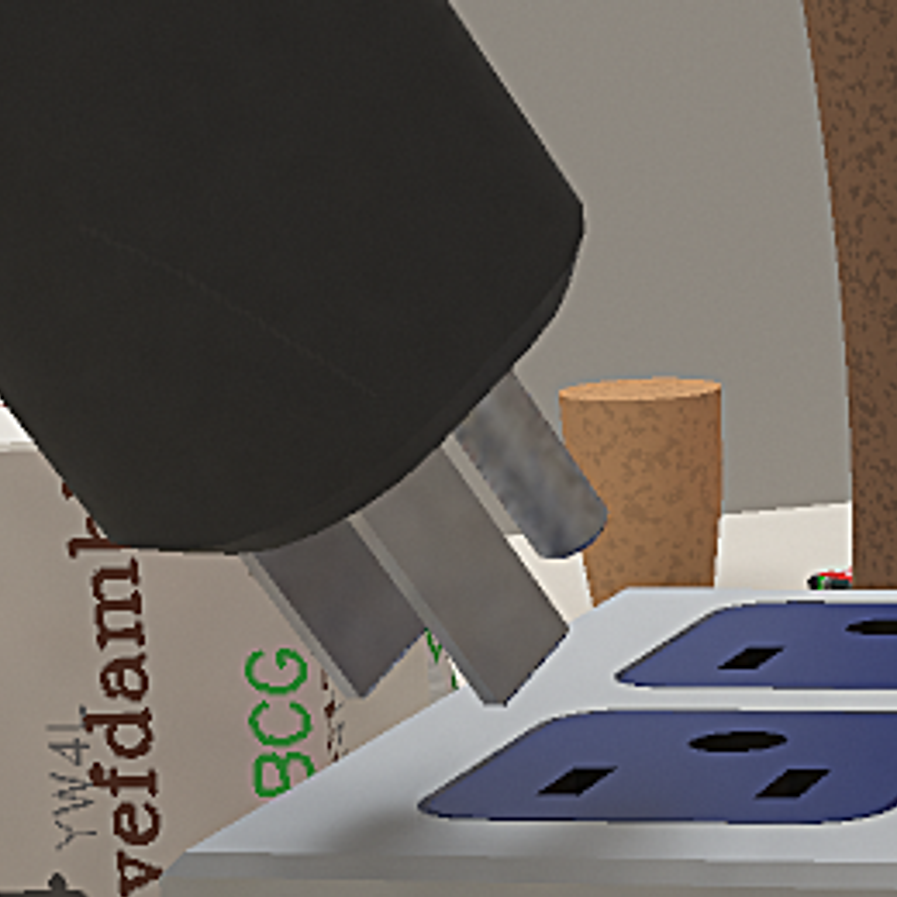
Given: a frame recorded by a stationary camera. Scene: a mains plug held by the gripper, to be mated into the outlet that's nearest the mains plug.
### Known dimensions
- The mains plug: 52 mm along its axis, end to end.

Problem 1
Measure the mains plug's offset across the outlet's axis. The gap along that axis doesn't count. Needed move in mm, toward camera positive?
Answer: -3.7 mm

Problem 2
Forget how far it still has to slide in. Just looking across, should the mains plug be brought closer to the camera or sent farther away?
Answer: farther away

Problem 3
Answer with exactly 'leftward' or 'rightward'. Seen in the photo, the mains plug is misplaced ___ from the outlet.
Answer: leftward

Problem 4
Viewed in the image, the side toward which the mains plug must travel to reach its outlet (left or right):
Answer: Right

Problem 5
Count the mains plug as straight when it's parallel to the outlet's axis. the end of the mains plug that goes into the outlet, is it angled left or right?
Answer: right

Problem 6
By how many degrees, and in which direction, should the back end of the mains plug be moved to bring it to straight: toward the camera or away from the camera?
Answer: 19°, away from the camera

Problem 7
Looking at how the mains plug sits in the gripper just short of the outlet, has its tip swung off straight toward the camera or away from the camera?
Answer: Its tip has swung 19° away from the camera.

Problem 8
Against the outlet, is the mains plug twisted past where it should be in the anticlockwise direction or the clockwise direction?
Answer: clockwise

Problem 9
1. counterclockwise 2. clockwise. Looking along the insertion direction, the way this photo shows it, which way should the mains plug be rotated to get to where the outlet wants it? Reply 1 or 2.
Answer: 1
